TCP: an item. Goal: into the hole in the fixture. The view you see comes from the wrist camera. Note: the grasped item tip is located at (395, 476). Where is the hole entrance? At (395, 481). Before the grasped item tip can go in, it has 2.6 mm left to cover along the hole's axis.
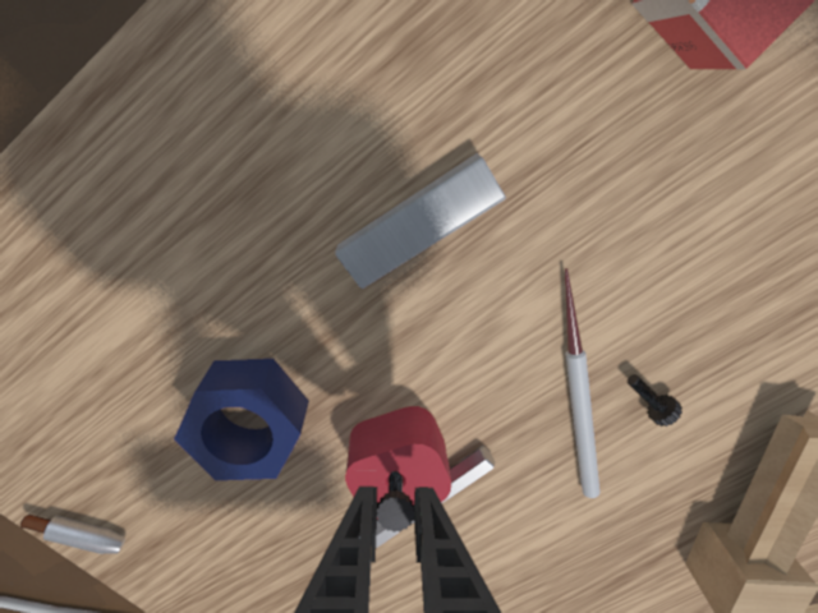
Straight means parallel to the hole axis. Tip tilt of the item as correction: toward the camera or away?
As correction, the tip should be tilted 12° toward the camera.

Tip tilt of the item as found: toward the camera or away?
As found, the tip is tilted 12° away from the camera.

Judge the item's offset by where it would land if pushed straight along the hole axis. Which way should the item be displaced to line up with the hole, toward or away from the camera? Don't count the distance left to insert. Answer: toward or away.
away

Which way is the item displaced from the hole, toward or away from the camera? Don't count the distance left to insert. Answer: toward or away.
toward
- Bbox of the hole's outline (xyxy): [386, 474, 404, 488]
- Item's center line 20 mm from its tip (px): (395, 511)
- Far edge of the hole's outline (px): (395, 488)
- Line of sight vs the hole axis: 43°
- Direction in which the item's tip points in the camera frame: [-0.01, -0.19, 0.98]
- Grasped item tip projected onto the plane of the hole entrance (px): (395, 471)
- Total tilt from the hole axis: 12°
